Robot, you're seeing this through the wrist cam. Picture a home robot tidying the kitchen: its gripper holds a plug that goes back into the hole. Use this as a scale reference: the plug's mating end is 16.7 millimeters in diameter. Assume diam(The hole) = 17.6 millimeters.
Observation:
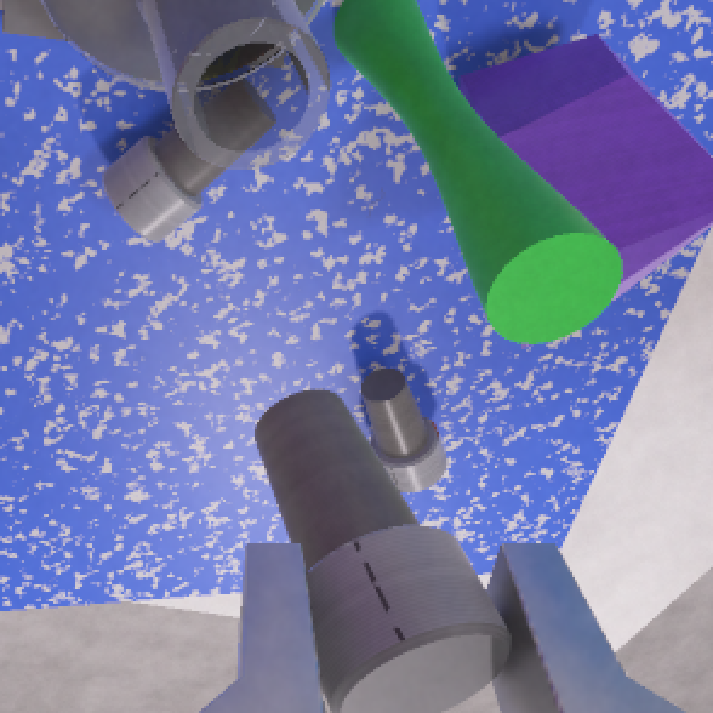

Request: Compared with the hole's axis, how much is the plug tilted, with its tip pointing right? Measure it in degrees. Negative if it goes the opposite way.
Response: -6
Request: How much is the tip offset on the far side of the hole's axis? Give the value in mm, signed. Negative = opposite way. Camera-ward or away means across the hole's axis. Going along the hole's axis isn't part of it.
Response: 33.1
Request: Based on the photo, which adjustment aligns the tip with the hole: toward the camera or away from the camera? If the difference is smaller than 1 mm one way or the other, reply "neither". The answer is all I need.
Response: toward
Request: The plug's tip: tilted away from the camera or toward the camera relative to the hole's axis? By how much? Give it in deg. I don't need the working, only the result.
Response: toward, 7°
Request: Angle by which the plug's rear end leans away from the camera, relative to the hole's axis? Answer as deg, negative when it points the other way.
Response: 7
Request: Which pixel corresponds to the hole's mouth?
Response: (251, 99)
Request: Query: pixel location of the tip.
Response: (300, 423)
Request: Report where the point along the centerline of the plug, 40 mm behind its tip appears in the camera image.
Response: (413, 660)
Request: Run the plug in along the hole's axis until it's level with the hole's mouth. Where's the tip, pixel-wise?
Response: (256, 283)
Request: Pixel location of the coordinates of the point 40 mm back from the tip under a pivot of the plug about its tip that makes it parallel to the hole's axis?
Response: (372, 654)
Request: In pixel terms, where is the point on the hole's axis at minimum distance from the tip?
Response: (302, 228)
